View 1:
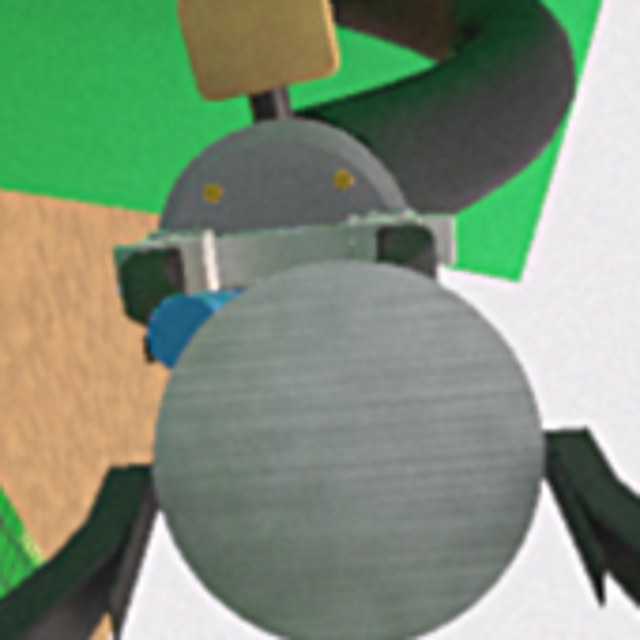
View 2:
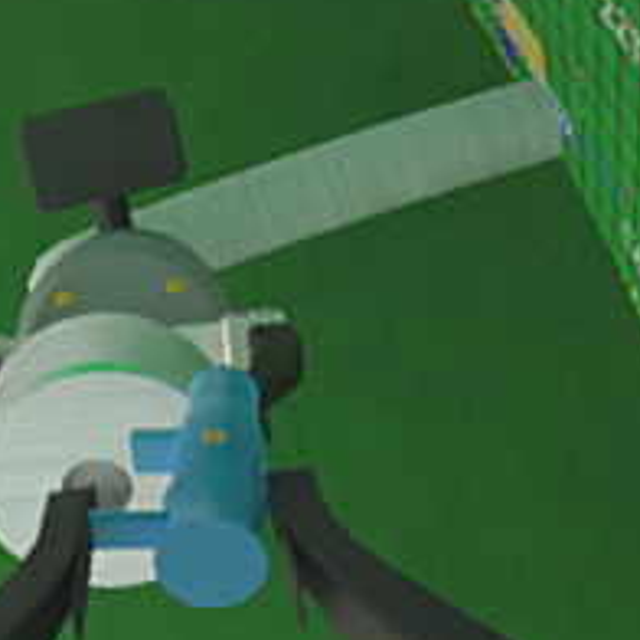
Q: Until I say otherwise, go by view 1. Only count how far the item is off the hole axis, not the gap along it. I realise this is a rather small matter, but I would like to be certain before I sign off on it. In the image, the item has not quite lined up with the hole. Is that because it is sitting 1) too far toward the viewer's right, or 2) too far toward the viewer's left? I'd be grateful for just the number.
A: 2
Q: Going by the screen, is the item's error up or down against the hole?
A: The error is up on the screen.
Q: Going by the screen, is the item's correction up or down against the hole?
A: The correction is down on the screen.
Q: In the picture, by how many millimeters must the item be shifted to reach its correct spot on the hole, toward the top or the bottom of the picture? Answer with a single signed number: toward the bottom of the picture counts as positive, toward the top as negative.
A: +16.0 mm
